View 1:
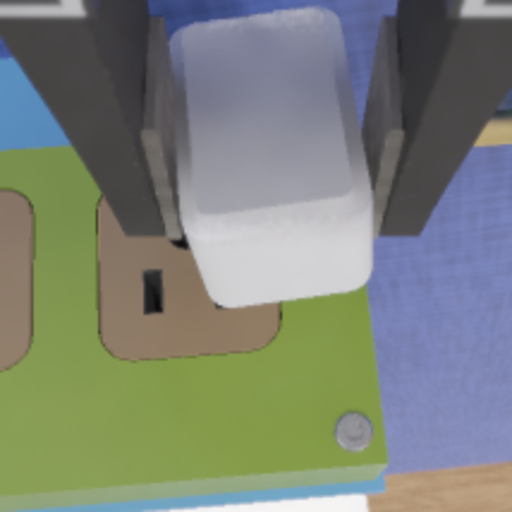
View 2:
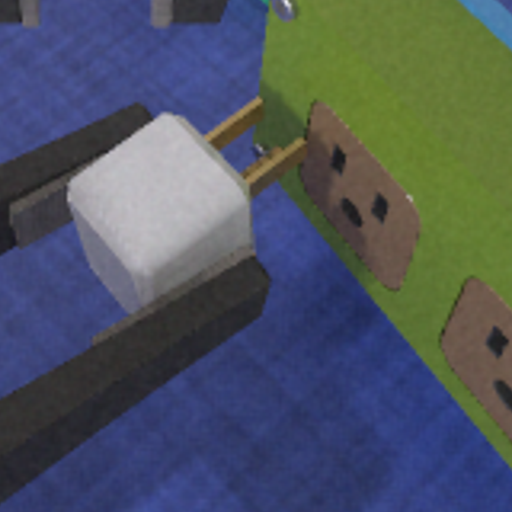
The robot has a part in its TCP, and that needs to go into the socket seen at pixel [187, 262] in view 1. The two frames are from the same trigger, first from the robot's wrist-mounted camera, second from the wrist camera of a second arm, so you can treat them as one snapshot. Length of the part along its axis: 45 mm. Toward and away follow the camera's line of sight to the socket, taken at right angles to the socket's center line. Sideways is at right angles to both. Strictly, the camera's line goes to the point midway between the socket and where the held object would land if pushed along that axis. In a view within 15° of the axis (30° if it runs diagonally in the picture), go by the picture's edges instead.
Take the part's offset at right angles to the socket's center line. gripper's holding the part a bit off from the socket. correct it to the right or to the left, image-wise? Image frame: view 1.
to the left
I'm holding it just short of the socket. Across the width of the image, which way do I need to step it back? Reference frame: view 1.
To the left.
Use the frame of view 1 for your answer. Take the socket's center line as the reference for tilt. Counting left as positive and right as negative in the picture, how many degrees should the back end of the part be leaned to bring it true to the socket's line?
-5°
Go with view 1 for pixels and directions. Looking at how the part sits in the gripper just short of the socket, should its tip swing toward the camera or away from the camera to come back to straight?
Its tip should swing 6° away from the camera.
